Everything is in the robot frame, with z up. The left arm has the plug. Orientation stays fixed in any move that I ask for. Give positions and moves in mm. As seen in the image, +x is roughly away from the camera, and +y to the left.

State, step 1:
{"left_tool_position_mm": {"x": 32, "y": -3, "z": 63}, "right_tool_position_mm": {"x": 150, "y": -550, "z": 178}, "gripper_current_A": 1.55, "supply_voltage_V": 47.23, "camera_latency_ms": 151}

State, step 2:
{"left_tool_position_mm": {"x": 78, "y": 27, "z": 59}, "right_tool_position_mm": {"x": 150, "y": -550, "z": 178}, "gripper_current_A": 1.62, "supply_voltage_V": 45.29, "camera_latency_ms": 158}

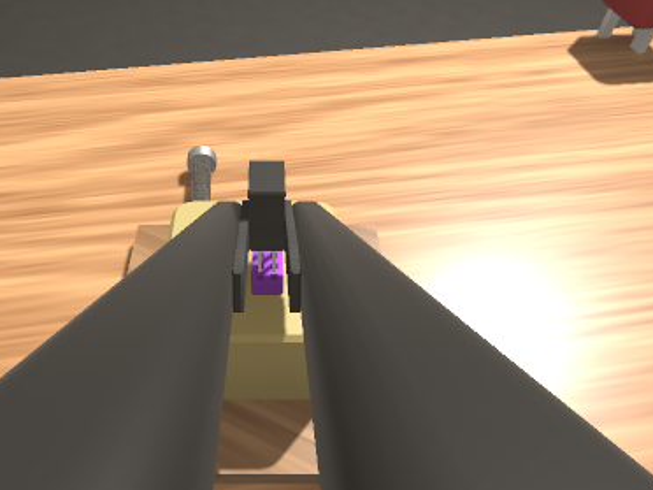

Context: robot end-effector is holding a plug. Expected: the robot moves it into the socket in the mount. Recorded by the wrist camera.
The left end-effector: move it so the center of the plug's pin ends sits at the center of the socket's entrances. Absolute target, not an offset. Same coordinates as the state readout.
{"x": 77, "y": 27, "z": 57}

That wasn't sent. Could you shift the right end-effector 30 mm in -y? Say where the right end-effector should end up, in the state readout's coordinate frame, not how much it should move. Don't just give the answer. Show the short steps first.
Now at {"x": 150, "y": -550, "z": 178}
Move by {"x": 0, "y": -30, "z": 0}
x: 150 + 0 = 150
y: -550 - 30 = -580
z: 178 + 0 = 178
Answer: {"x": 150, "y": -580, "z": 178}
